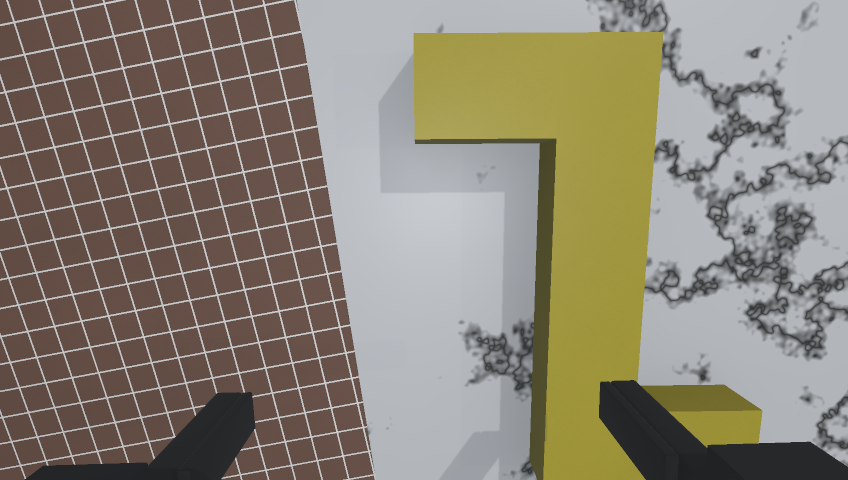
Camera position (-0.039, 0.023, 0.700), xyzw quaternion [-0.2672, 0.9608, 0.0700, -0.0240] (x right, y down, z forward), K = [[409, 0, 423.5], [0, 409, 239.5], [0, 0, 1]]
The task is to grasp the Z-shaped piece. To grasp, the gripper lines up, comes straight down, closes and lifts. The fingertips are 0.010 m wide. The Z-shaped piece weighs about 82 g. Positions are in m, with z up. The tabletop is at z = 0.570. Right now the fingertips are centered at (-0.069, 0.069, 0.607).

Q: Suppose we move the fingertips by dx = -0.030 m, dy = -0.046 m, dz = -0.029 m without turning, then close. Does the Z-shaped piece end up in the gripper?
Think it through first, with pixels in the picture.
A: Open fingertips: (449, 284) and (722, 276)
Their height above the table: 0.008 m
Way in: clear.
The fingers overlap it by 0.008 m from their tips.
Width at the pads: 0.026 m
Once gripped, the pads press on it head-on.
Weight: about 82 g
Center of mass: (586, 275), 0.001 m horizontally from the middle of where it's gripped
The pads can hold that.
Answer: Yes

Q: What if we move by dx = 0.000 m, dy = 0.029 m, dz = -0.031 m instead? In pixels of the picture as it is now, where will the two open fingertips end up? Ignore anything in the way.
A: (251, 426) and (507, 418)
